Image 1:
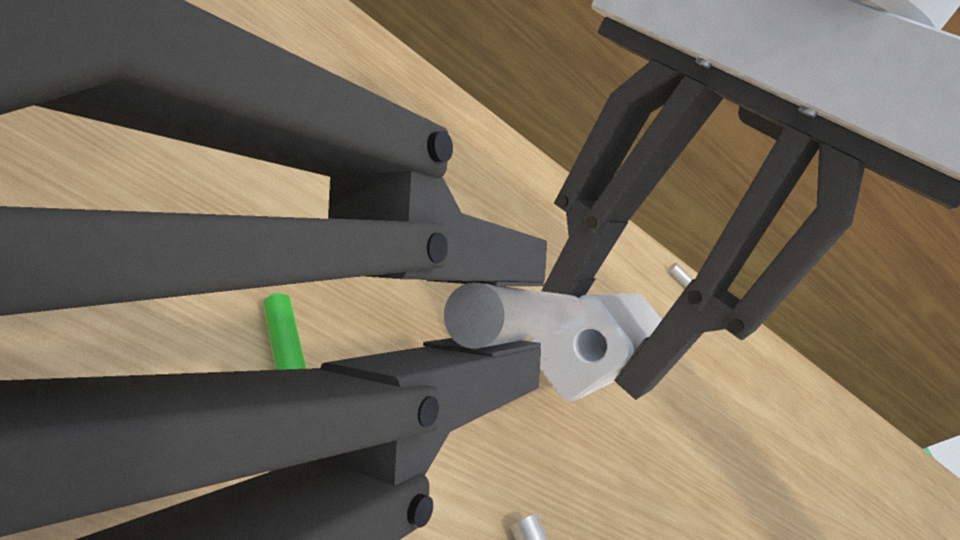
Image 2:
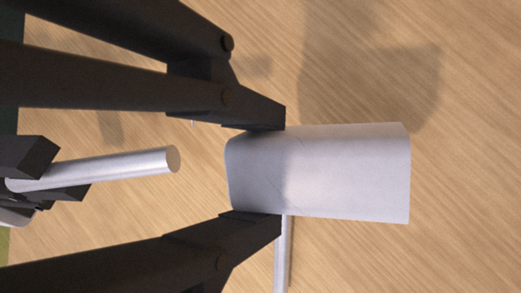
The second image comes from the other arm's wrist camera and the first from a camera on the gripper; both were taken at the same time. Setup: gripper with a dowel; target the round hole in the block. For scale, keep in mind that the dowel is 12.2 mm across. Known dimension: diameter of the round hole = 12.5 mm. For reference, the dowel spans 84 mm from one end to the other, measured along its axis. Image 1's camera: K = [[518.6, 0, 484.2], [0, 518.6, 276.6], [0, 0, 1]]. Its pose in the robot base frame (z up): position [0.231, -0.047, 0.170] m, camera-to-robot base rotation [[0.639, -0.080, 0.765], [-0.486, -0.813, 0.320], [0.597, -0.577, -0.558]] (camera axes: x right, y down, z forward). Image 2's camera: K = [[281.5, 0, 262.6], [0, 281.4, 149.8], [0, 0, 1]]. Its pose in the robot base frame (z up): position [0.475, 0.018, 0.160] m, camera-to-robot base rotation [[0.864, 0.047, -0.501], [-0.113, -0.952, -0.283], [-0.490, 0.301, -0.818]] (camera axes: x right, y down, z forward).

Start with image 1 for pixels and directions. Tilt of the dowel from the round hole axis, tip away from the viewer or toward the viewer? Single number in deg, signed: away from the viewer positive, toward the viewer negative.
11.1
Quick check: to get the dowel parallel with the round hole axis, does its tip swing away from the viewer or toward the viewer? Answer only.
Toward
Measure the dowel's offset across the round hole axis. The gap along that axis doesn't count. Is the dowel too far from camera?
No
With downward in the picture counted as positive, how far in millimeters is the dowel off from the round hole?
-13 mm
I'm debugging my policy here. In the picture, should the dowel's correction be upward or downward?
Downward
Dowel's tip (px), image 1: (568, 313)
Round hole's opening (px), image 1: (590, 345)
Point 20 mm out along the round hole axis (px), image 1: (569, 350)
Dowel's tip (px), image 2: (173, 158)
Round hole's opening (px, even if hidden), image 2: (239, 173)
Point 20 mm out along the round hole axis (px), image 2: (200, 172)
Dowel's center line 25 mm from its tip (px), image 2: (123, 165)
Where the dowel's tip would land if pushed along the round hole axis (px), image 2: (226, 159)
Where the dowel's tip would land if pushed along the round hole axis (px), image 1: (594, 310)
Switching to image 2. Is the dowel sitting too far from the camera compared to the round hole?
No
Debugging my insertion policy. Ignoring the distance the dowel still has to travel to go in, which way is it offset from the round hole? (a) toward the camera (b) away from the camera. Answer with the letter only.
a
